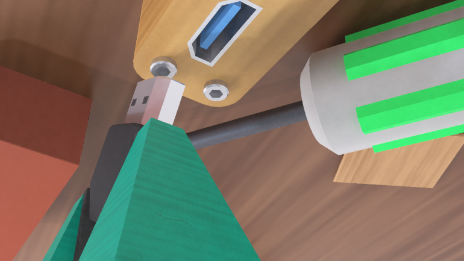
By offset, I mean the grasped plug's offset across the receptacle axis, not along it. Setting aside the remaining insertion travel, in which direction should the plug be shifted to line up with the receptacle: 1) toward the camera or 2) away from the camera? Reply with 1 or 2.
1

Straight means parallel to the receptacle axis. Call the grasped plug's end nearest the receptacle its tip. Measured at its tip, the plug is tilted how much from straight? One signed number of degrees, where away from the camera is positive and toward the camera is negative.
-27.6°

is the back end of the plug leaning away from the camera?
yes

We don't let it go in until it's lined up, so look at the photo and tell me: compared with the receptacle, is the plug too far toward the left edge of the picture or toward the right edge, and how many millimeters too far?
Toward the left edge, 9.5 mm

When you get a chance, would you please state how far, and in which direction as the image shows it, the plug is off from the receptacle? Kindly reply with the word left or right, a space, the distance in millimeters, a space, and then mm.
left 9.5 mm

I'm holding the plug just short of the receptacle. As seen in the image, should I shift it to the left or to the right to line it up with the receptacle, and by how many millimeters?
To the right, 9.5 mm

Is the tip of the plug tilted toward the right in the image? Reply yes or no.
yes
